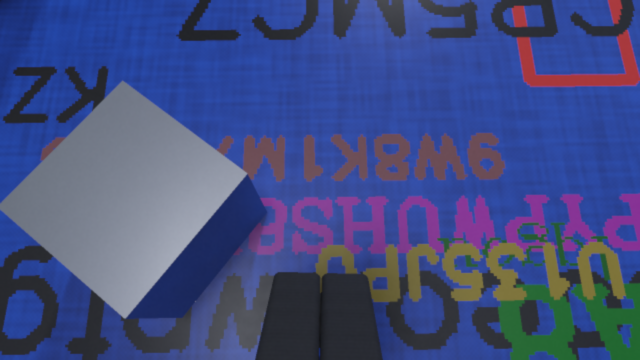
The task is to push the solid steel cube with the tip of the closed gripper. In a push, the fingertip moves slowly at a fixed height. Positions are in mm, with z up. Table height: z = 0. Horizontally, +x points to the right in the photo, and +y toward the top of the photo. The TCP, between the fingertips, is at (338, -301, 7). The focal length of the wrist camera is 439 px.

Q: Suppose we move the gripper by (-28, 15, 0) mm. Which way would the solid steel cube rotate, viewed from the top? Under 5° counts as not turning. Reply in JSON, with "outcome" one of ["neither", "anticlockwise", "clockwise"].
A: {"outcome": "neither"}
